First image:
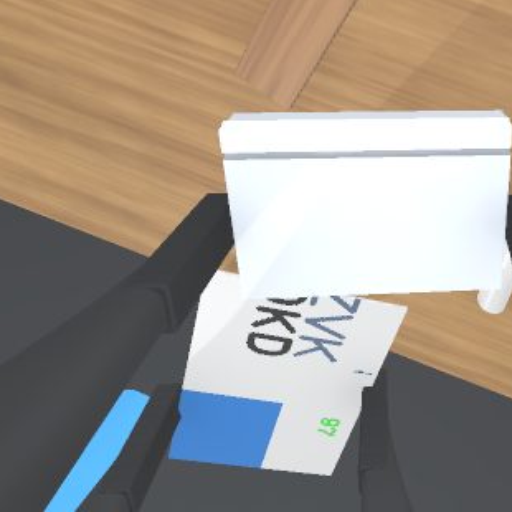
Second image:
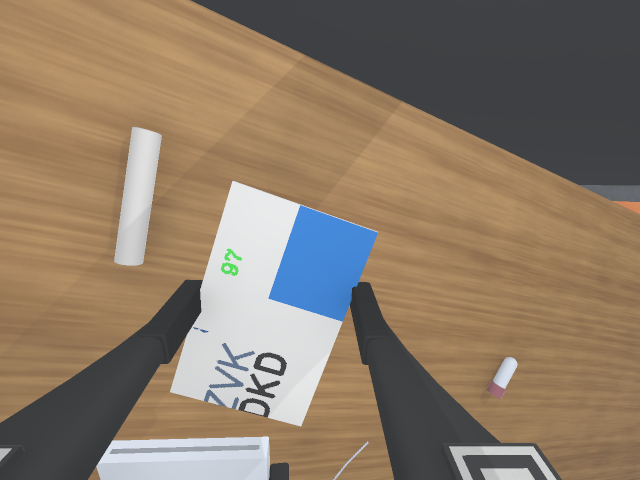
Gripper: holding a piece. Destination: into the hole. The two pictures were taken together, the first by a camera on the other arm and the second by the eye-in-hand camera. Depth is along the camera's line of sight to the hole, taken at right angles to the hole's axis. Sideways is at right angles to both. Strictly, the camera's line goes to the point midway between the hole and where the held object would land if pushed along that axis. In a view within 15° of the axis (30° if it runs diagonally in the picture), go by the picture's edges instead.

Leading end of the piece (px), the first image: (311, 288)
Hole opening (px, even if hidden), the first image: (375, 282)
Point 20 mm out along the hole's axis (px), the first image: (377, 346)
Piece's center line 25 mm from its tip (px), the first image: (291, 349)
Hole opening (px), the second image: (186, 449)
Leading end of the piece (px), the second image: (237, 409)
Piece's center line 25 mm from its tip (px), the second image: (255, 355)
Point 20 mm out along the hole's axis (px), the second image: (179, 409)
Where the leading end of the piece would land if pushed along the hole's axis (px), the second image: (238, 424)
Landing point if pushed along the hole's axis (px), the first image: (309, 261)

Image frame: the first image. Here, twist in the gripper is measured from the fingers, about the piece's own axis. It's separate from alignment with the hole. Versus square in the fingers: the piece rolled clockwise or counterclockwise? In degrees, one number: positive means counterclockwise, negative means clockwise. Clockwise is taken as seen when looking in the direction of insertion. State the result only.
+1

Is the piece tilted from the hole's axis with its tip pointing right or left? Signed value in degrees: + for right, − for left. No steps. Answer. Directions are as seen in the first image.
+17

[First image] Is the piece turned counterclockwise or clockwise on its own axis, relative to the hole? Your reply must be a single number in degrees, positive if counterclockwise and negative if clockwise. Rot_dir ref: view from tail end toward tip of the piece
-1

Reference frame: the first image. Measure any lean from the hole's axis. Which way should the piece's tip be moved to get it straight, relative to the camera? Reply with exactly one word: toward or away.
away

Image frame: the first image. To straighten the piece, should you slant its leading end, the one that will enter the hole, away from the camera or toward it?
away

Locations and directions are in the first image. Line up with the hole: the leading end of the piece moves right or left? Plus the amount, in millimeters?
16.0 mm right

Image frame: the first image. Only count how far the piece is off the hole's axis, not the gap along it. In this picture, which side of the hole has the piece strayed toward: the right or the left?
It has strayed toward the left.

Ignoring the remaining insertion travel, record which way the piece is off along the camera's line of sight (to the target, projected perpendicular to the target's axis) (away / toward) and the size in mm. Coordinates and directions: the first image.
Away, 11.9 mm

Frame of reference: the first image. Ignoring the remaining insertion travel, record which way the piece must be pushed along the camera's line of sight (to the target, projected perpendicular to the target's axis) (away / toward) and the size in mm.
Toward, 11.9 mm
